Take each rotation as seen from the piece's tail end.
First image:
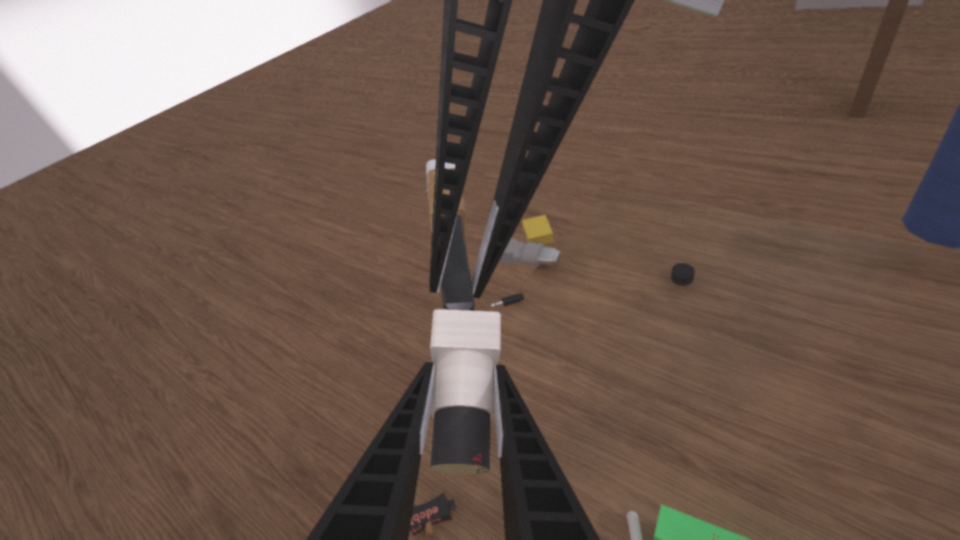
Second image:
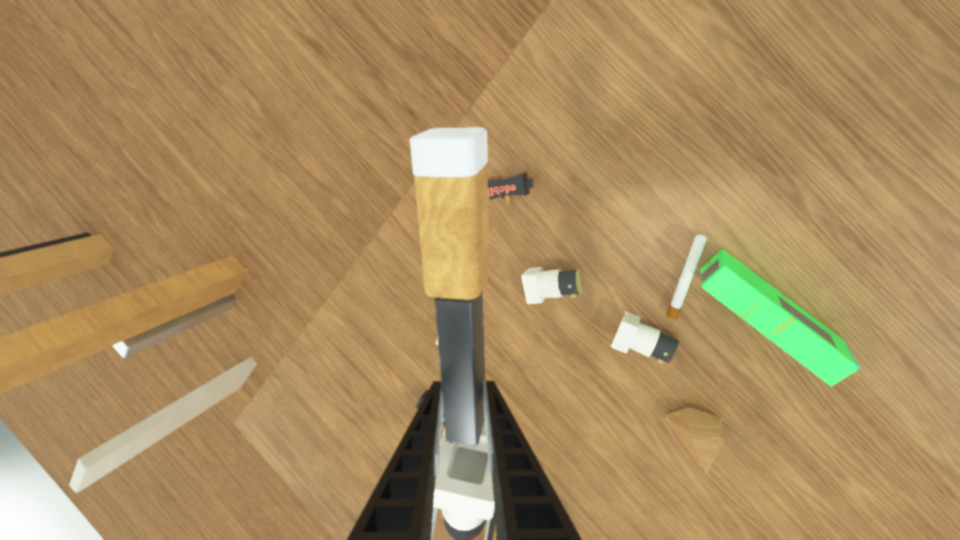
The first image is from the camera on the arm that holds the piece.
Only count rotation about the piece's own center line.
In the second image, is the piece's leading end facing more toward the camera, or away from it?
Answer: Toward
